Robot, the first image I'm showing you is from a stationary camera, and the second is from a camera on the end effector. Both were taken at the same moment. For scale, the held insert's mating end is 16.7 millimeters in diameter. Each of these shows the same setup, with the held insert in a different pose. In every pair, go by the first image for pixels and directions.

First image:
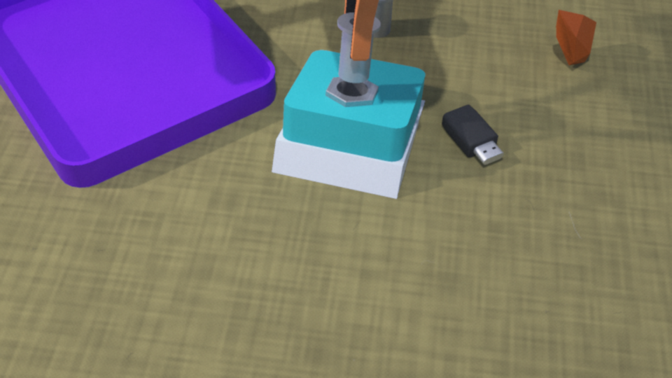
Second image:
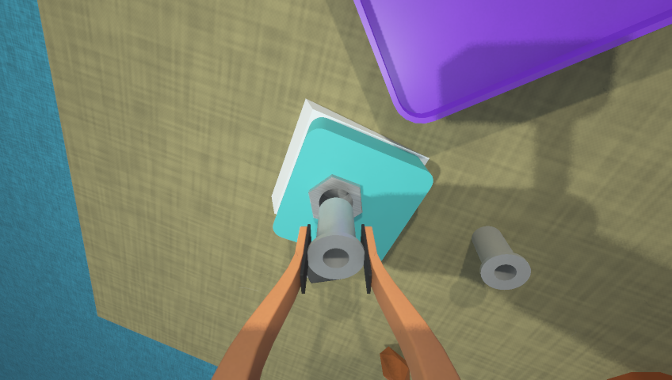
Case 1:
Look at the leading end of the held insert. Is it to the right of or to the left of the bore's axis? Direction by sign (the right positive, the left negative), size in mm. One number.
0
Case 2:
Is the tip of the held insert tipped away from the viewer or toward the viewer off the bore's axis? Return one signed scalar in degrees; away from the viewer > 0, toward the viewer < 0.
0
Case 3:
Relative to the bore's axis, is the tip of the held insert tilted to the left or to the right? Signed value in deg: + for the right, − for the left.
0
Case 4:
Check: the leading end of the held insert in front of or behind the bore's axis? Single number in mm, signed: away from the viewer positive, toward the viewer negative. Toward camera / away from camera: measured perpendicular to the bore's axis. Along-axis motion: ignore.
0
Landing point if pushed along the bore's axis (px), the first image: [352, 88]

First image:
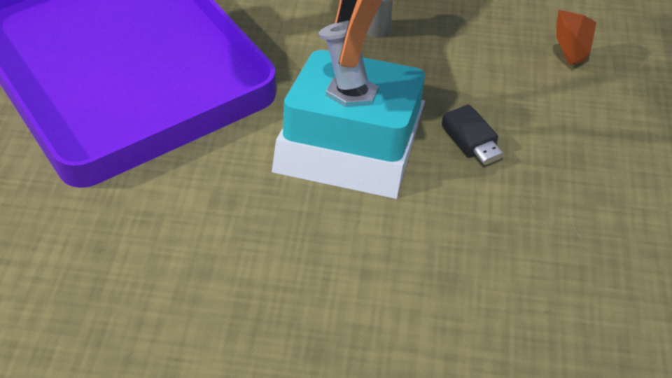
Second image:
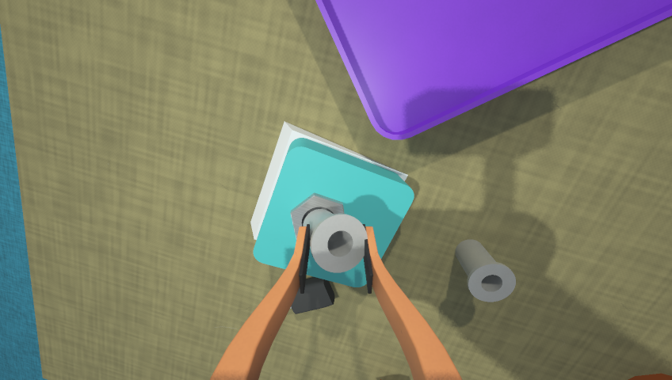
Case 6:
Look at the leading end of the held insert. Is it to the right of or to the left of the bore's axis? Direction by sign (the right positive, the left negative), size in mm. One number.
0
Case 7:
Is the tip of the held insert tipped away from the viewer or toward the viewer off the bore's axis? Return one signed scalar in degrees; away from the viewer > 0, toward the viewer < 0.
-9
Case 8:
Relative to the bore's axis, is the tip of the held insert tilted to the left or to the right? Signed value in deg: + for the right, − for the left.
+18
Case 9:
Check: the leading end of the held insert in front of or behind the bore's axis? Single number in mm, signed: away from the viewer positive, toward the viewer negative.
0
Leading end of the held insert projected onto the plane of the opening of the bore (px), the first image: [352, 88]

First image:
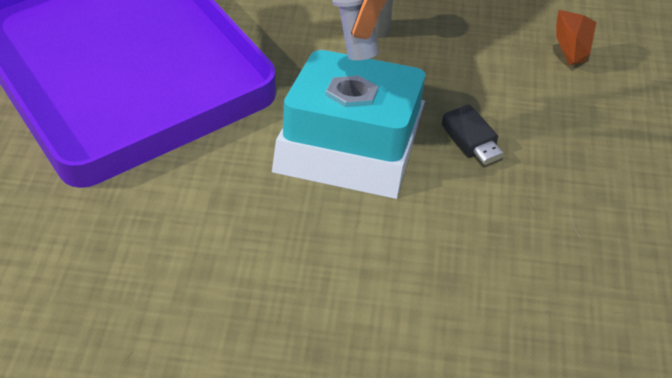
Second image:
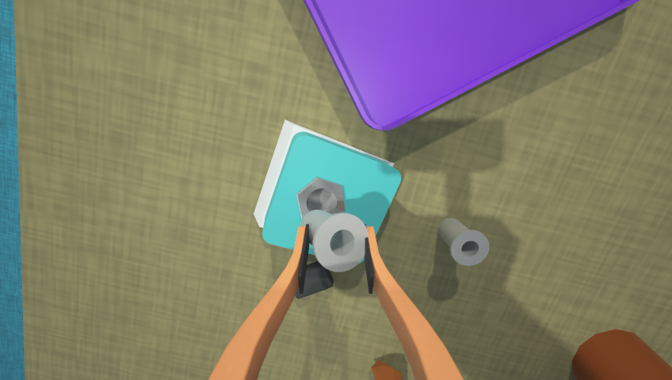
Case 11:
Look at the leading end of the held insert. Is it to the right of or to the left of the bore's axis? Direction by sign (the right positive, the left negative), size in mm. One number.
+4
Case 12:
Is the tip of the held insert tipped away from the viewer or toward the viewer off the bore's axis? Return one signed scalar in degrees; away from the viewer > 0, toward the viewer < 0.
-9
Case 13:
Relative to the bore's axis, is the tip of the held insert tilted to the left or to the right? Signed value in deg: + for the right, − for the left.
+15
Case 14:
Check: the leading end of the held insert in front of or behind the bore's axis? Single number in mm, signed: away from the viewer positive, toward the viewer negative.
-5
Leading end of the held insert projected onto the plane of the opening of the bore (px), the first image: [359, 93]

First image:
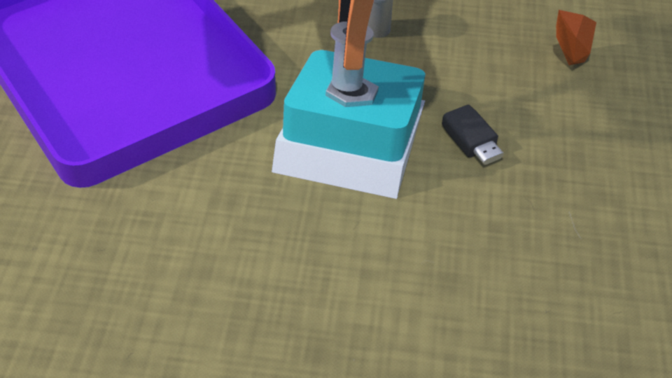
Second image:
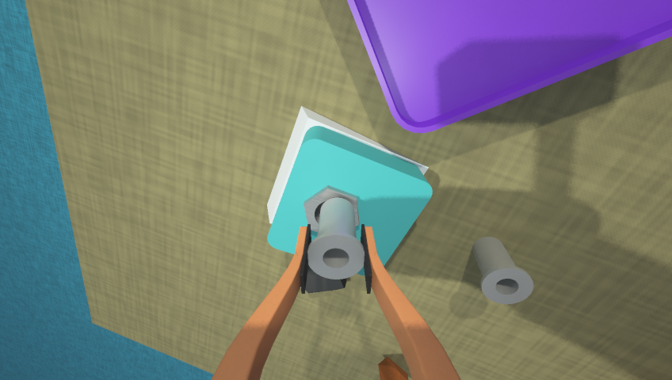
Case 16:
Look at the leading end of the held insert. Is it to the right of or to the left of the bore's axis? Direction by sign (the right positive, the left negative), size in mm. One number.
-3
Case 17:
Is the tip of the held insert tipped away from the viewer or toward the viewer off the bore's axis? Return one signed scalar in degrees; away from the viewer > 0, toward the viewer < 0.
+1
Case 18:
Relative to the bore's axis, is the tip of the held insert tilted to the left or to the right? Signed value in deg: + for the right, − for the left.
0
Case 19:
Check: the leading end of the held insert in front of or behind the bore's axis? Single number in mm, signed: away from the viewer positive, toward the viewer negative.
+2
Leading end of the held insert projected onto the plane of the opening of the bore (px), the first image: [346, 85]

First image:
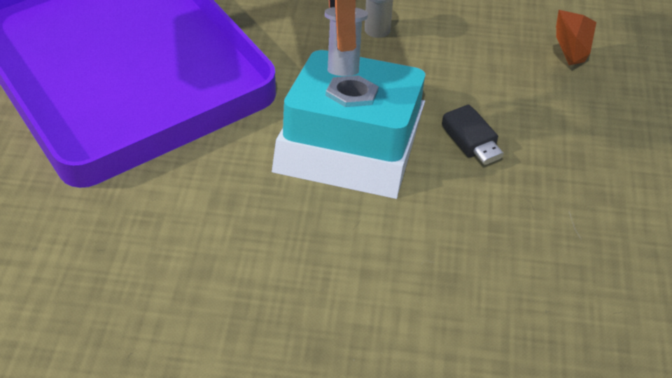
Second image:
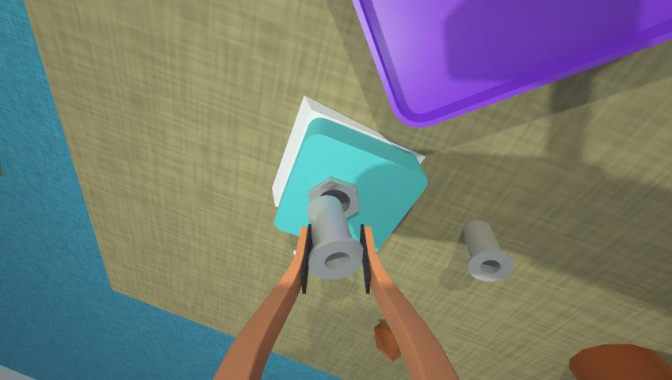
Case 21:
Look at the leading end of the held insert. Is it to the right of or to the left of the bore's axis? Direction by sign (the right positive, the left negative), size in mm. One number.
-6
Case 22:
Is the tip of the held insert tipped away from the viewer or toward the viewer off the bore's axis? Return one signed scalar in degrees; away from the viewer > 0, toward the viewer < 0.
-11
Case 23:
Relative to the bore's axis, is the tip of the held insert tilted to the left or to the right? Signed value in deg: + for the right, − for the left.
+2
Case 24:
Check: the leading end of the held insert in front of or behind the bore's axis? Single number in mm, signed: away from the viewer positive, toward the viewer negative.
-6
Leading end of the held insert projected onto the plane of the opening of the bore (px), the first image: [341, 92]
